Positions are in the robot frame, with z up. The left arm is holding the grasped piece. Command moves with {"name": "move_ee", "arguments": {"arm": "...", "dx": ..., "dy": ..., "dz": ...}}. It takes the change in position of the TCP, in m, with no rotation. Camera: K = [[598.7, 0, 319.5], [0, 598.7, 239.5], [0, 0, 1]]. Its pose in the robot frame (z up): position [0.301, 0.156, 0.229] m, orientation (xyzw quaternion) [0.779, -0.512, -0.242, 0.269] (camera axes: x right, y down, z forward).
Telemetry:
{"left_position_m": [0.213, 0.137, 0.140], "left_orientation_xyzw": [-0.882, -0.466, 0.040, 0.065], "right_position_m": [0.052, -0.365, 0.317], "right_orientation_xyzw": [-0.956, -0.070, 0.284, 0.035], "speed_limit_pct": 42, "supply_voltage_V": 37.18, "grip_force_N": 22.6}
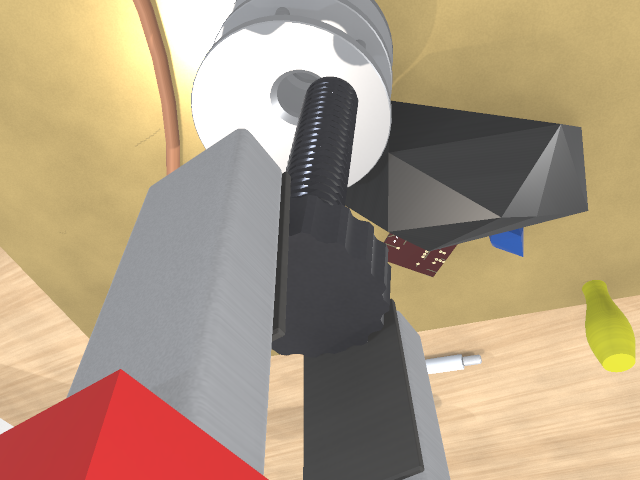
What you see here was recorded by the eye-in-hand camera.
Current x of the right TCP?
0.052 m

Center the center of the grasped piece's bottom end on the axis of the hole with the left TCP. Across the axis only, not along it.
{"name": "move_ee", "arguments": {"arm": "left", "dx": -0.016, "dy": 0.007, "dz": 0.000}}

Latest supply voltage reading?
37.18 V

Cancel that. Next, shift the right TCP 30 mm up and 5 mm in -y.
{"name": "move_ee", "arguments": {"arm": "right", "dx": 0.000, "dy": -0.005, "dz": 0.030}}
